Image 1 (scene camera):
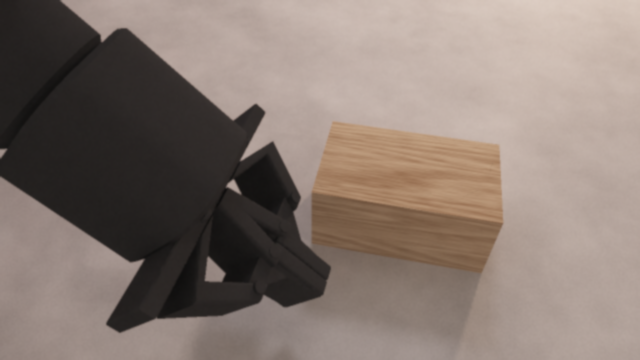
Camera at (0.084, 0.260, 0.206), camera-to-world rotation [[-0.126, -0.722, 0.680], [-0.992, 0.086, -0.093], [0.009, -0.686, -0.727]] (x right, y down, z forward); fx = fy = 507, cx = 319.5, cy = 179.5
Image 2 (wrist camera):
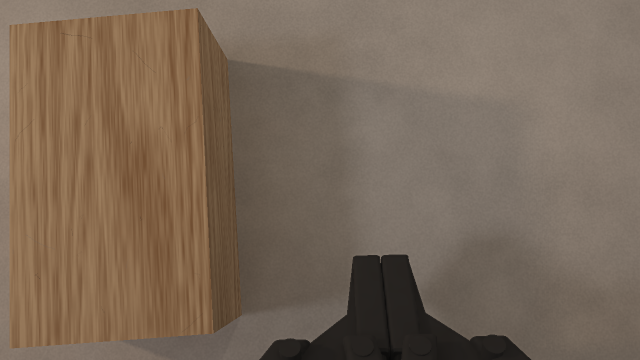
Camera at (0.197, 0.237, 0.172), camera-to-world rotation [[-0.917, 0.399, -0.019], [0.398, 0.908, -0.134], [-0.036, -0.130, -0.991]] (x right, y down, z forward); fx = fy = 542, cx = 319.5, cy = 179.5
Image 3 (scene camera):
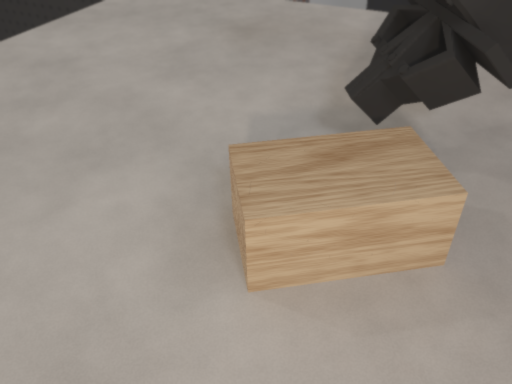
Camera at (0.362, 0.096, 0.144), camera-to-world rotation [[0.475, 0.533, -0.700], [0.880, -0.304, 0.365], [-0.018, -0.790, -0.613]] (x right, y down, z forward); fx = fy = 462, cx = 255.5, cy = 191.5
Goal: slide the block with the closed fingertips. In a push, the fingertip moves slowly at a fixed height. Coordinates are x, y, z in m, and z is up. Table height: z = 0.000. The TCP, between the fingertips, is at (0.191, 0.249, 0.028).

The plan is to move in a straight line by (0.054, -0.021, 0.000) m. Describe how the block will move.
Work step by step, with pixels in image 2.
The push goes from (379, 285) to (159, 295).
In image 2, it goes mostly left.
The center of mass is at (135, 181). Projected to the push's height, it's at (123, 177).
The push's line passes below the center of mass.
Pushing left, below the center of mass, turns it clockwise.
Answer: It slides, and turns clockwise by about 25° (seen from above).

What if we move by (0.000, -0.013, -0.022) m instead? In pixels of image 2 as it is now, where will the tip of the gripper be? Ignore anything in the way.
(356, 241)

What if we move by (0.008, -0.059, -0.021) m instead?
(272, 115)

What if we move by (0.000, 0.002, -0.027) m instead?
(375, 286)
